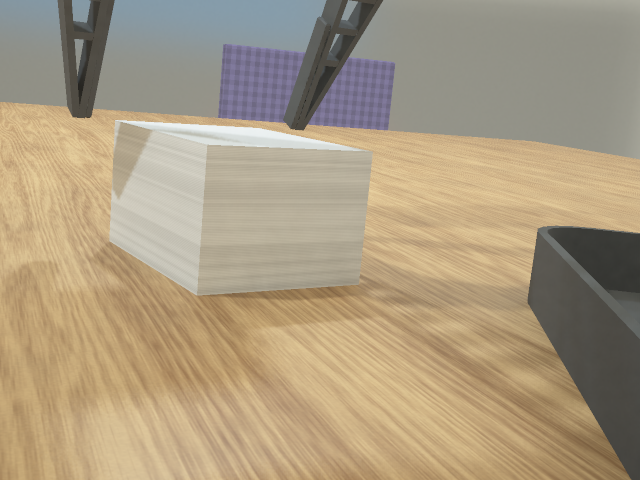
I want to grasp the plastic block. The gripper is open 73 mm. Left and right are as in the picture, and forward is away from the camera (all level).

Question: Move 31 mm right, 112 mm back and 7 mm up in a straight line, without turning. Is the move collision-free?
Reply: Yes.
